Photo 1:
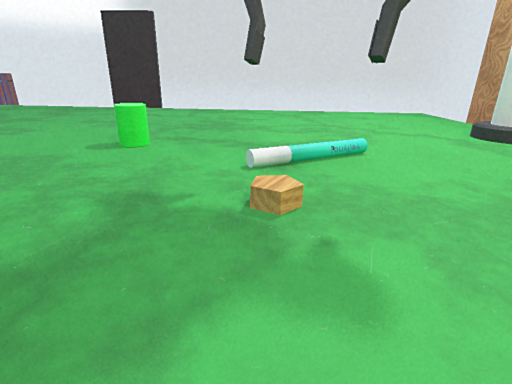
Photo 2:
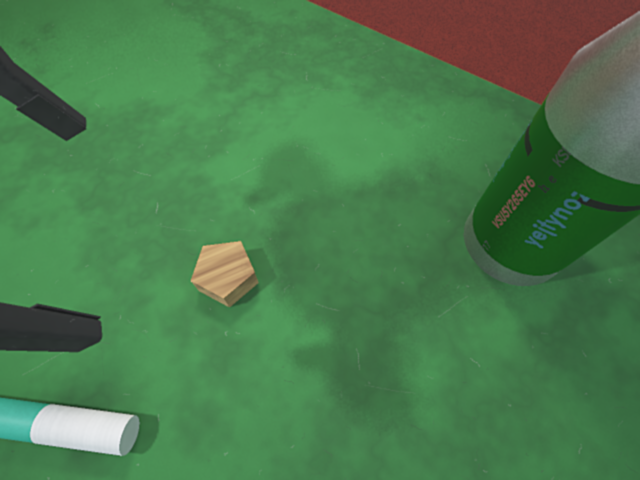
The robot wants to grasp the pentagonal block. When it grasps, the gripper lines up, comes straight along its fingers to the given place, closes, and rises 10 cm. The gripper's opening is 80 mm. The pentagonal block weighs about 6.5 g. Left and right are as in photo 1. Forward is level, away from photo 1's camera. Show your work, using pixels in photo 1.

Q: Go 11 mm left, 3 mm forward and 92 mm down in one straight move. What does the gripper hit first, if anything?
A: Path of the gripper's tip: (306, 60) to (282, 193)
Height above the table: 87 mm to -4 mm
After 86 mm, a finger hits the table at (245, 176).
Answer: The table
